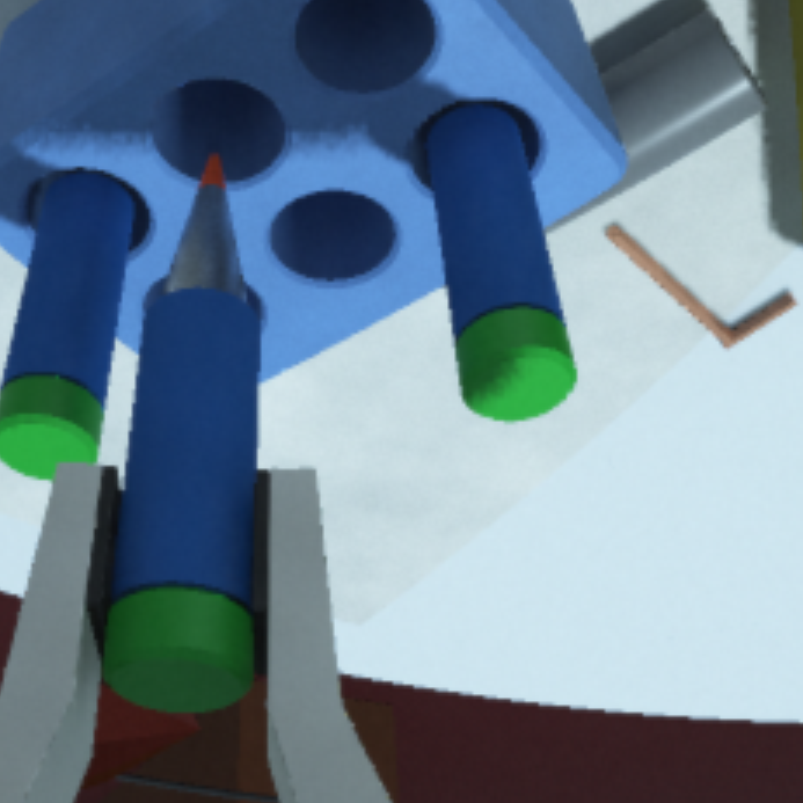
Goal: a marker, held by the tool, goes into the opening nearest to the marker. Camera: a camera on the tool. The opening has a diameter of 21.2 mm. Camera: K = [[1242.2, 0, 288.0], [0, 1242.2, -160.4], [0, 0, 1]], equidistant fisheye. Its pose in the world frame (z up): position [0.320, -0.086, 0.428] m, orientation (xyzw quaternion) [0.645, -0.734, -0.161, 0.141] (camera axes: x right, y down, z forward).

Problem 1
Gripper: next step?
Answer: It's lined up and straight, so slide it straight in.
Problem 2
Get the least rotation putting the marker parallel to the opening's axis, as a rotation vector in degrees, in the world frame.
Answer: [0, 0, 0]
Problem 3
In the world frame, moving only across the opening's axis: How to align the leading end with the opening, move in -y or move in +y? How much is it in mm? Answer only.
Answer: 0 mm
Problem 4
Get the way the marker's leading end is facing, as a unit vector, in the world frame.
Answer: [0.00, 0.00, -1.00]
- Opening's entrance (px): [218, 136]
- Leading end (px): [214, 157]
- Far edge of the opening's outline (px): [214, 187]
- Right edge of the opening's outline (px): [285, 141]
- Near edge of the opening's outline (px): [222, 82]
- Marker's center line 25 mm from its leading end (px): [205, 272]
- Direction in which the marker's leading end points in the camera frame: [0.00, -0.42, 0.91]
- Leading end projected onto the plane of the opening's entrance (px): [216, 133]
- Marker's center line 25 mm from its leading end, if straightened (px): [205, 272]
